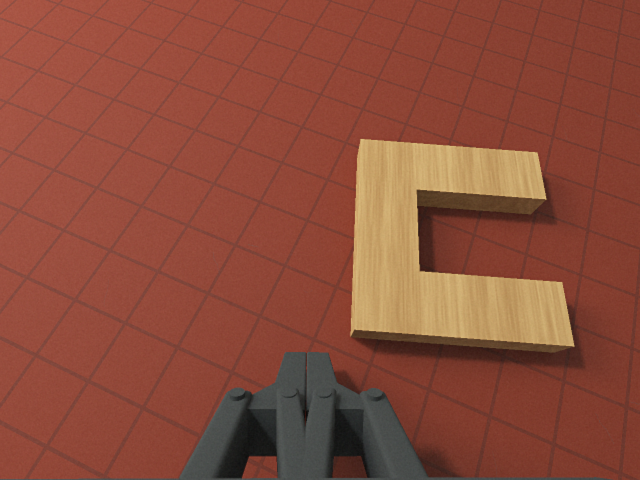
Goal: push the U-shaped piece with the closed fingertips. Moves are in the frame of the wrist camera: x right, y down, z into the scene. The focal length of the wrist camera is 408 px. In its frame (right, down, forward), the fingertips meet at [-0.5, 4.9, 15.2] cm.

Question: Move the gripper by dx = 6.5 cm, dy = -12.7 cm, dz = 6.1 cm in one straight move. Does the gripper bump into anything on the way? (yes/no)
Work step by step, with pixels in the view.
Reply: Path of the gripper's tip: [306, 371] to [434, 90]
Height above the table: 0.6 cm to 0.6 cm
After 1.5 cm, a finger hits the U-shaped piece at [354, 329].
Answer: yes

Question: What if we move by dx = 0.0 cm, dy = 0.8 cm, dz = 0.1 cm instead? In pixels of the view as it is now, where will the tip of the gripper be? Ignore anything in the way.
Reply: [306, 391]
